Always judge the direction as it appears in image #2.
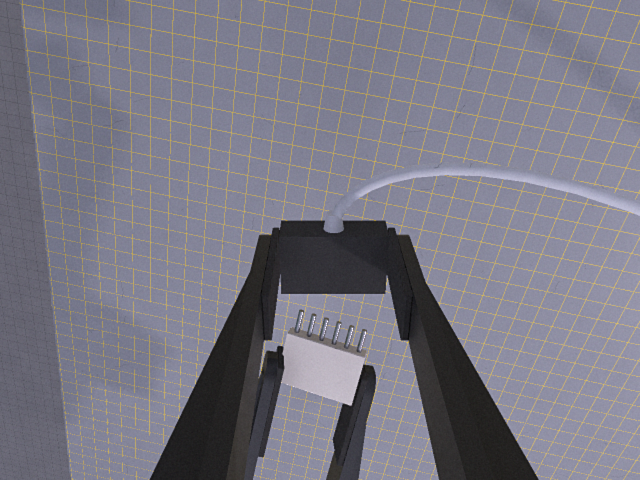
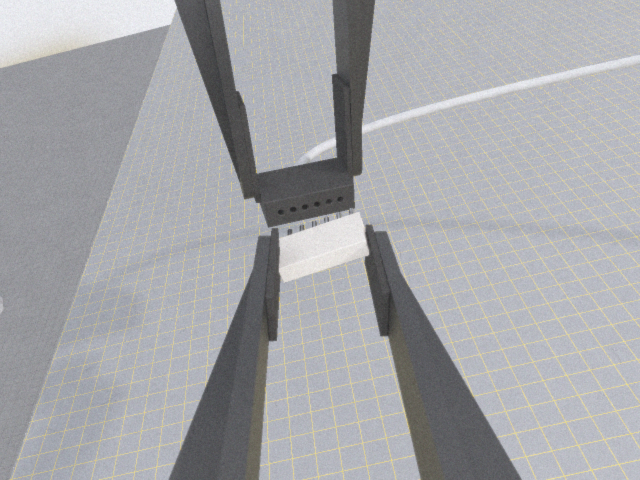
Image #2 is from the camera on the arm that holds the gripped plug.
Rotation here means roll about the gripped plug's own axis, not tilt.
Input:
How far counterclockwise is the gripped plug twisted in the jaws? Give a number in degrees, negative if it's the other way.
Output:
18
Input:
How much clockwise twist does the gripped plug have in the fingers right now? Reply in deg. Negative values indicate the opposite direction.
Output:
-18
